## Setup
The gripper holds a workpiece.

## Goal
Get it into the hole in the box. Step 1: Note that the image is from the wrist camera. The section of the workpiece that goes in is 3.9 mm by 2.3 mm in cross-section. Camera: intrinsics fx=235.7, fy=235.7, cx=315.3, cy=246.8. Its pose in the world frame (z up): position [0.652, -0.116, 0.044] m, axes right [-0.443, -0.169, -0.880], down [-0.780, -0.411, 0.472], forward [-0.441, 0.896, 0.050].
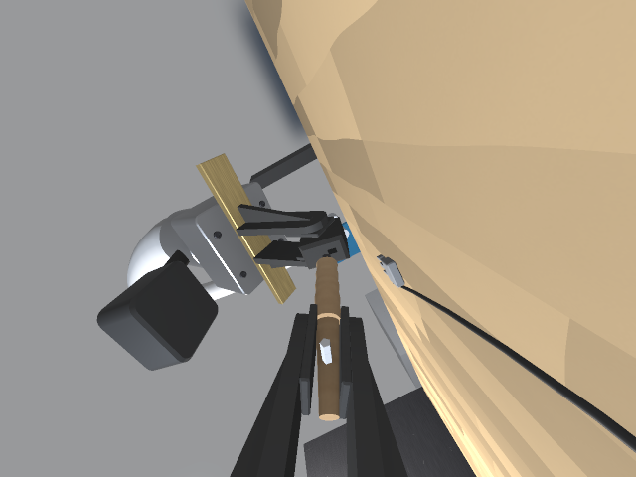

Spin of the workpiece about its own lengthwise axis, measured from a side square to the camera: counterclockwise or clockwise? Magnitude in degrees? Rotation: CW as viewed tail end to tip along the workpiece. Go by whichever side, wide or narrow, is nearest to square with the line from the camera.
Can't tell exactly from this view: somewhere between 25° clockwise and 10° counterclockwise. A closer look or another angle would help.
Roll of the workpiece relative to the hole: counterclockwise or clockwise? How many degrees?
Hard to tell from this view: probably between 37° clockwise and 1° clockwise. I'd look again from closer, or from another side.
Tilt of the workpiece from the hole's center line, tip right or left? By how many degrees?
0°
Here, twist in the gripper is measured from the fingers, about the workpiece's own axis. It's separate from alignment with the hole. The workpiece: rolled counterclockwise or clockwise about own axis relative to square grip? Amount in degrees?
Unclear from this view: somewhere between 2° clockwise and 34° counterclockwise. A closer look or another angle would help.
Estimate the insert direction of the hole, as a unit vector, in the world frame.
[0.00, 0.97, -0.23]
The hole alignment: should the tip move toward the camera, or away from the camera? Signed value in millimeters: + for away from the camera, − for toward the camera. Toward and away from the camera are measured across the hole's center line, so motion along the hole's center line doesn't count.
-1.0
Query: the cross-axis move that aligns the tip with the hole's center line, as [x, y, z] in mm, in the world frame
[-0.2, -0.7, -2.9]
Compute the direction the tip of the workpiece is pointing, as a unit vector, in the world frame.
[0.02, 0.97, -0.23]
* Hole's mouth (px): (332, 251)
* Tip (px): (326, 255)
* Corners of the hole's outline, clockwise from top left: (327, 250), (335, 247), (337, 252), (329, 254)
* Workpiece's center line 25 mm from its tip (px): (327, 290)
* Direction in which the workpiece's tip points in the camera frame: [0.03, -0.52, 0.85]
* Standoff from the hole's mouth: 2.1 mm
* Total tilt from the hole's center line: 1°
